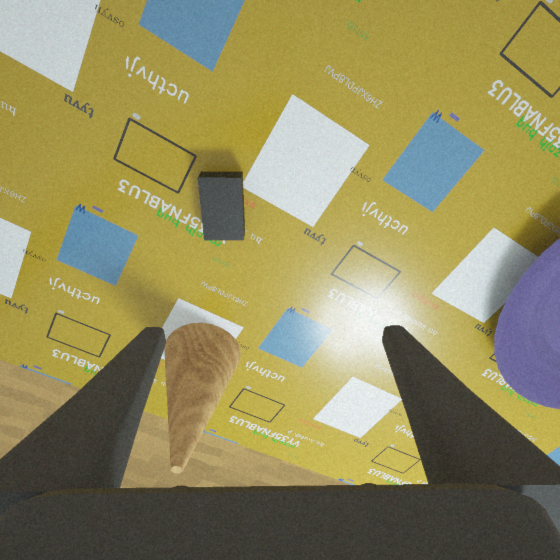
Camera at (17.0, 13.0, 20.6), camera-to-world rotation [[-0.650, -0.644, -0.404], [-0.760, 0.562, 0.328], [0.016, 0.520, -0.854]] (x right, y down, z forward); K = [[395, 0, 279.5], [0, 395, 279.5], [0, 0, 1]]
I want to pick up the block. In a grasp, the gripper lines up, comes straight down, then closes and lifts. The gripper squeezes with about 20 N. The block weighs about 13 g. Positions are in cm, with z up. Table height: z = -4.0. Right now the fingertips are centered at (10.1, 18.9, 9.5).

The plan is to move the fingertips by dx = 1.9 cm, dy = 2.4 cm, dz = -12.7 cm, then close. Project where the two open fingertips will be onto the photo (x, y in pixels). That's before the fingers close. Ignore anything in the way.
(162, 208) and (286, 208)

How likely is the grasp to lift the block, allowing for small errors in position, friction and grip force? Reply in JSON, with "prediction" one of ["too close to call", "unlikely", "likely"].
{"prediction": "likely"}
